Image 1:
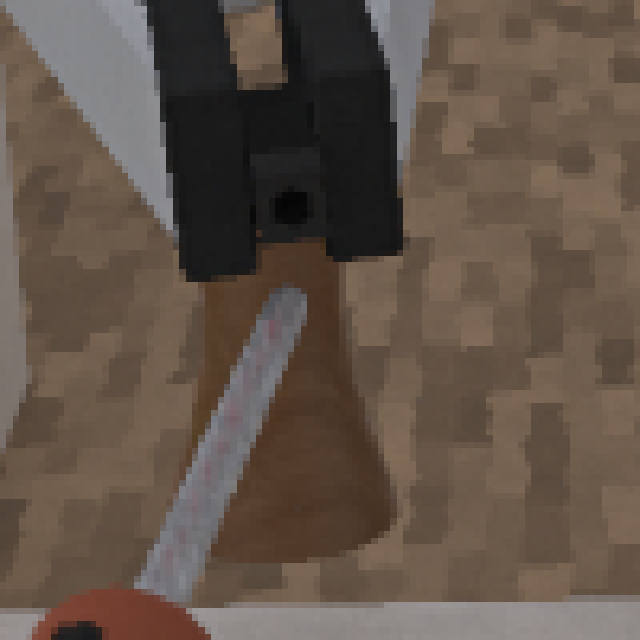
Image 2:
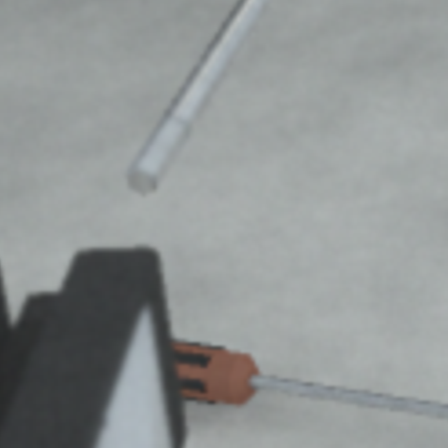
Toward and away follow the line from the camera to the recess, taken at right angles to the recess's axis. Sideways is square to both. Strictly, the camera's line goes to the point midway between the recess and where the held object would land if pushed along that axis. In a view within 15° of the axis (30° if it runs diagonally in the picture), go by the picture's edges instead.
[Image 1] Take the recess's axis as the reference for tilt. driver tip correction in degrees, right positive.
-11

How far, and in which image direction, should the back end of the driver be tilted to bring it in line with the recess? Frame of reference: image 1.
11° to the right

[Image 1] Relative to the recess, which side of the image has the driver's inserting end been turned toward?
Right

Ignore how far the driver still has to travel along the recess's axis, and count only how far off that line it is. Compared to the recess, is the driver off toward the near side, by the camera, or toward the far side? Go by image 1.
Toward the near side, 2.2 mm.

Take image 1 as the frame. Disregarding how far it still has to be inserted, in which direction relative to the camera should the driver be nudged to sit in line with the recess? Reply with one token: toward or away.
away

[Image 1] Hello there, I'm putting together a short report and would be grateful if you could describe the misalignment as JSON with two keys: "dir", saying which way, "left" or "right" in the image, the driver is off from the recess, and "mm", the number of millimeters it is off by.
{"dir": "left", "mm": 2.3}

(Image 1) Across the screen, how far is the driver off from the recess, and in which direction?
2.3 mm to the left

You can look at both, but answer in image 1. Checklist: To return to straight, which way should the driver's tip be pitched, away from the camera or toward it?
The tip should be pitched 10° toward the camera.
